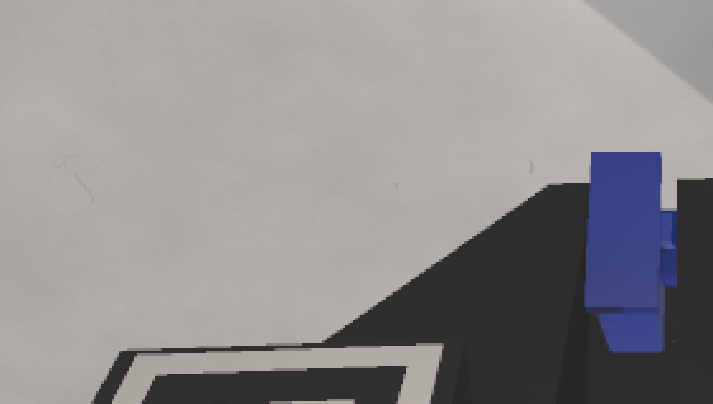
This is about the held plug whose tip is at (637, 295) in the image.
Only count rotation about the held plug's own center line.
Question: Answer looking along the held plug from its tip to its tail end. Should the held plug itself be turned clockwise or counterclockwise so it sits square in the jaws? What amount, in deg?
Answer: 2° clockwise
